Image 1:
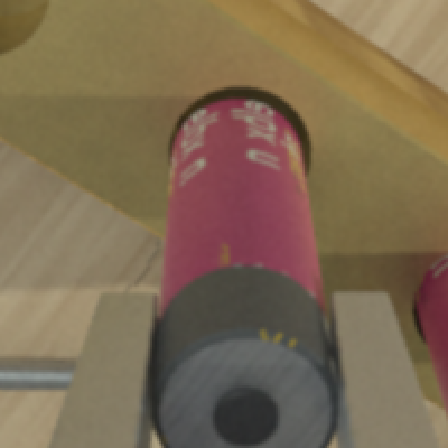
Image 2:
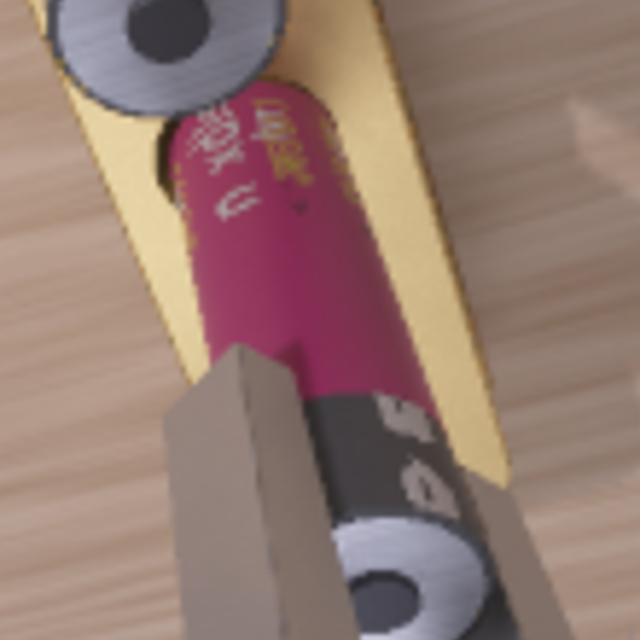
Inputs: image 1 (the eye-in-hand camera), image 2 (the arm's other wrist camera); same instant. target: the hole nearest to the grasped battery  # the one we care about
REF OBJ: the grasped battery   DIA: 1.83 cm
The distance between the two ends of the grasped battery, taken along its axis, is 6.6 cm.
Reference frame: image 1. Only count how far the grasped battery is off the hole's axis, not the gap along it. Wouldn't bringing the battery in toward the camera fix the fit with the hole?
Yes
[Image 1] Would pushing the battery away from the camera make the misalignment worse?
Yes
